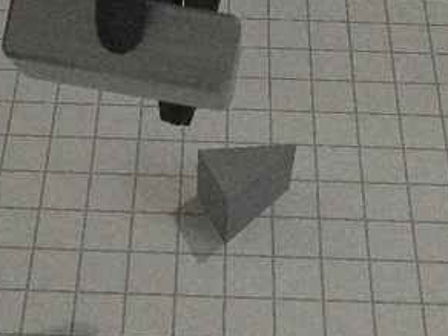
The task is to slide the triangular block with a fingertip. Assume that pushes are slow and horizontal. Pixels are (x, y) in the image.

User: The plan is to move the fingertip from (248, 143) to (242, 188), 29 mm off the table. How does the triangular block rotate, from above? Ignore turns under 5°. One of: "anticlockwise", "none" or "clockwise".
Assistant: clockwise
